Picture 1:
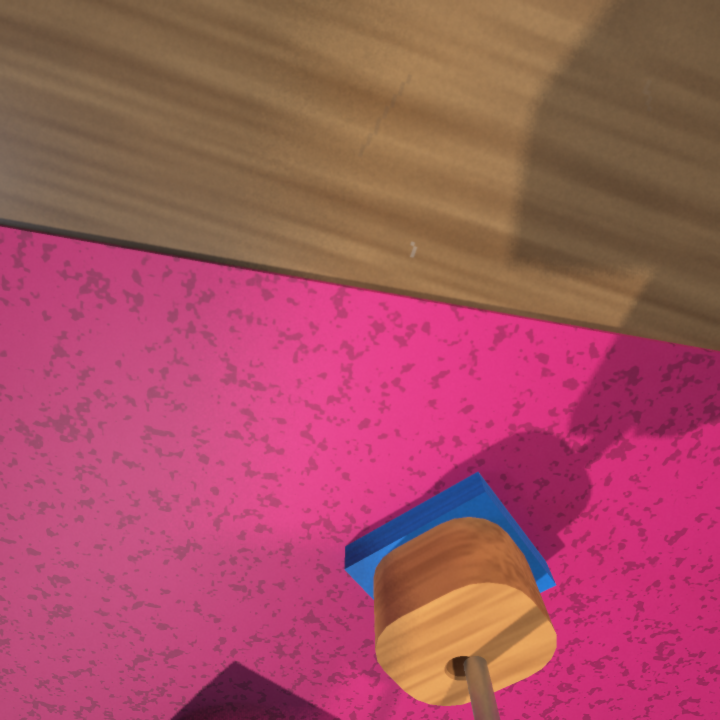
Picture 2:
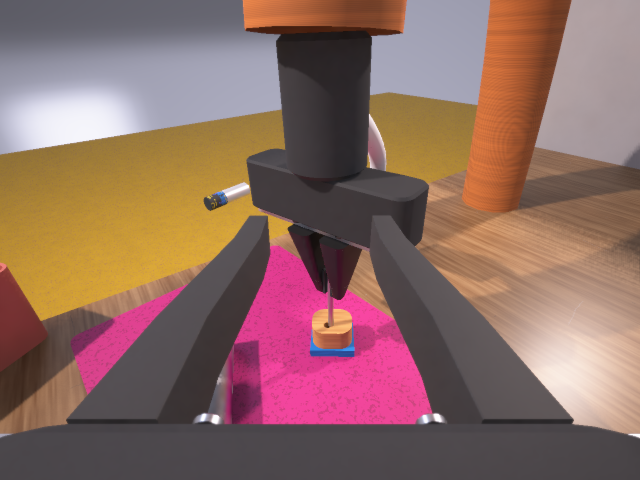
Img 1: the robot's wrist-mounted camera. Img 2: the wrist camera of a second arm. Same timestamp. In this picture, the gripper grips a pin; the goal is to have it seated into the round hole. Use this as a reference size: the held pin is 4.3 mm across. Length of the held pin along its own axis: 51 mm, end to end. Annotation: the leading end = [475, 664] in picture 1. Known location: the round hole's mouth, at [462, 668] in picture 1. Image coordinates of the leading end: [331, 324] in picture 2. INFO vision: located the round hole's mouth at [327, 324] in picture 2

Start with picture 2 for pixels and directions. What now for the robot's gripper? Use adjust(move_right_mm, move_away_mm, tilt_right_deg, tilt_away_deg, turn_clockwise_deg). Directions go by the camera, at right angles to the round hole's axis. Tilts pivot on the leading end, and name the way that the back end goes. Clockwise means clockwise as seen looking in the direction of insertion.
adjust(-2.6, 0.3, 0, 0, 0)
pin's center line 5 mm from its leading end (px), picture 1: [480, 690]
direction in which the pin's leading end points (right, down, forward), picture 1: [0.00, -0.39, 0.92]
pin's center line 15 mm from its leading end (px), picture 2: [330, 310]
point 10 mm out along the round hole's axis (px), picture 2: [327, 315]
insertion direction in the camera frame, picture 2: [0.04, 0.86, 0.52]
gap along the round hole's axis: 0.01 cm
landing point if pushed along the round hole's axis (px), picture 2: [331, 324]
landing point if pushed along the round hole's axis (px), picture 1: [475, 663]

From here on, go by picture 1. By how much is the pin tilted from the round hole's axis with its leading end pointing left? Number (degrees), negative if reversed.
0.0
